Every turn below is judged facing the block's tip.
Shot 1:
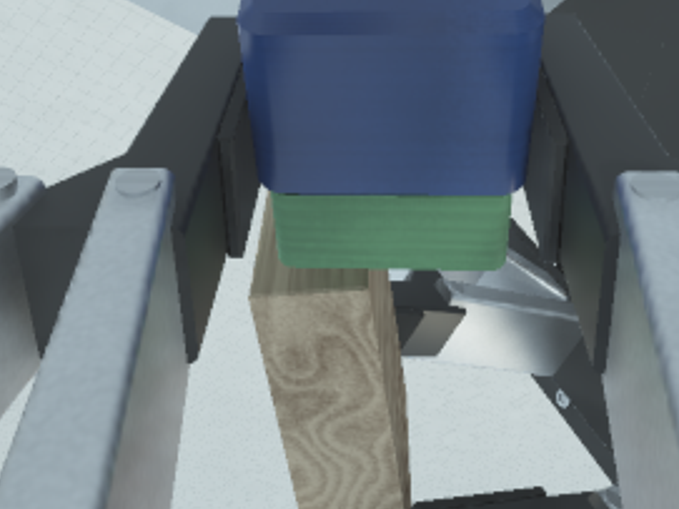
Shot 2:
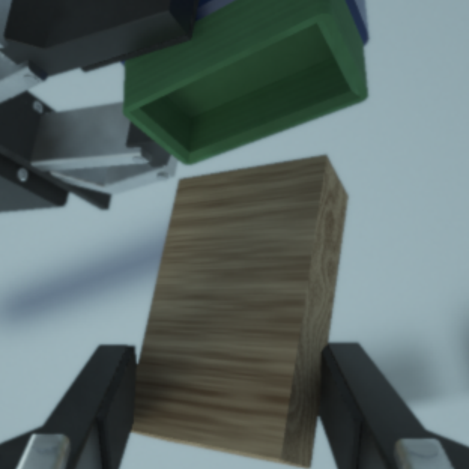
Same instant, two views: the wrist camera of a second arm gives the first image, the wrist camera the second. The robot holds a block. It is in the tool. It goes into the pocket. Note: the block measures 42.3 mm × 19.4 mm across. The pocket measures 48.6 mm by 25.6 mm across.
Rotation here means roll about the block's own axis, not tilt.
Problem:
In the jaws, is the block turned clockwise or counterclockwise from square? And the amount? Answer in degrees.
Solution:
Clockwise, 27 degrees
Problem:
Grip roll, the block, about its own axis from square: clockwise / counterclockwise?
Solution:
Clockwise
